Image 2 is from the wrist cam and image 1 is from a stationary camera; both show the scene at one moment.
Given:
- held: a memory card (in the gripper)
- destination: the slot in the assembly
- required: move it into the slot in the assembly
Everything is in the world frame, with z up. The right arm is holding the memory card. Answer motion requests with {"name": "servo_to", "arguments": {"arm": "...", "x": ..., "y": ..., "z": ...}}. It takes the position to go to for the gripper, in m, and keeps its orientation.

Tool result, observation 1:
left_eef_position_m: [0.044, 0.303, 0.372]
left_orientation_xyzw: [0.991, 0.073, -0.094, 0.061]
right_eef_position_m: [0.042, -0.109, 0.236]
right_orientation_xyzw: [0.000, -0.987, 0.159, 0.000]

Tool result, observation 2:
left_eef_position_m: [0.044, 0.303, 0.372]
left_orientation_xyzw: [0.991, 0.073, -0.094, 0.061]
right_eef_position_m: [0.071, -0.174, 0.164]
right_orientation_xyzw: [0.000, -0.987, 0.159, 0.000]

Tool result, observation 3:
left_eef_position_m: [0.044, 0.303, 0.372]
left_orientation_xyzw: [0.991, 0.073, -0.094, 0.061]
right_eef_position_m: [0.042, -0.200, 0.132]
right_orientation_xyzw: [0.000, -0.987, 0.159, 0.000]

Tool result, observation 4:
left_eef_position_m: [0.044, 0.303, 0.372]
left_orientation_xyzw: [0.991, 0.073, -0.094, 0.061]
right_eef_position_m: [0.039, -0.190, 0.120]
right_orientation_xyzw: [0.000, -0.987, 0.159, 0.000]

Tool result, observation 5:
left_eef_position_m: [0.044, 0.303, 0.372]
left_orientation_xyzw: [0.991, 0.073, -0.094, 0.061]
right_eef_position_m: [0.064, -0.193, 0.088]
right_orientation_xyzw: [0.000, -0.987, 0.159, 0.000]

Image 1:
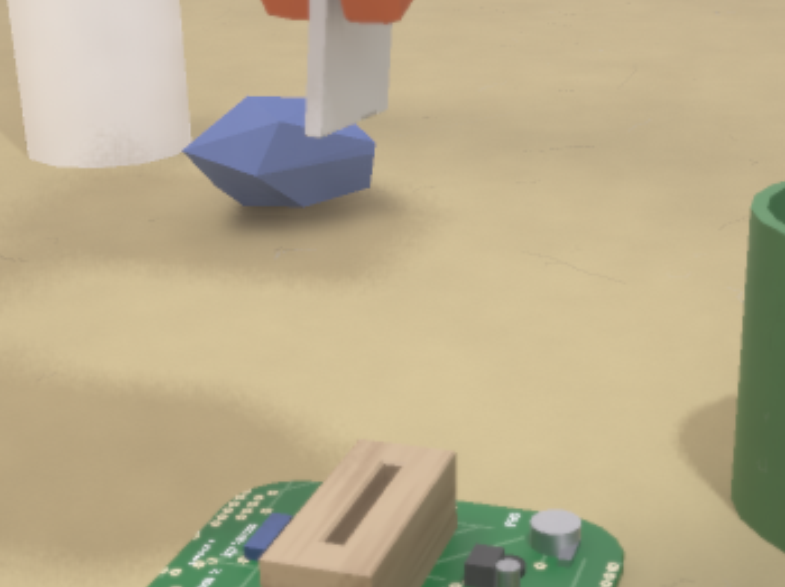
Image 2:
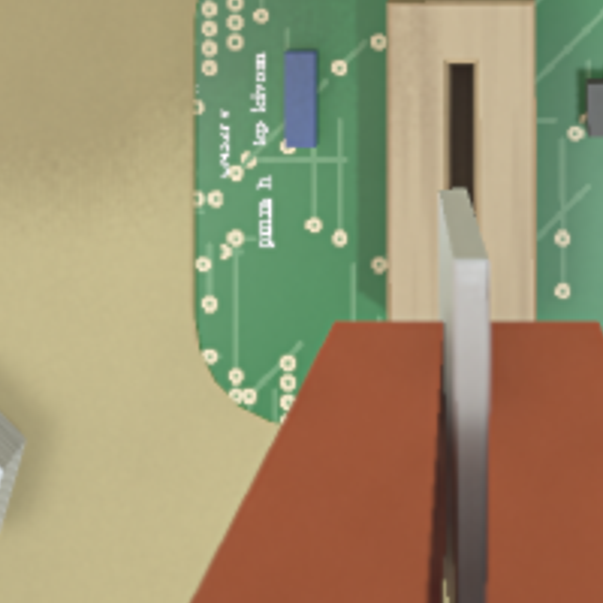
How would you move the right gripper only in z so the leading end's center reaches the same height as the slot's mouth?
{"name": "servo_to", "arguments": {"arm": "right", "x": 0.064, "y": -0.193, "z": 0.032}}
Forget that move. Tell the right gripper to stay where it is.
{"name": "servo_to", "arguments": {"arm": "right", "x": 0.064, "y": -0.193, "z": 0.088}}
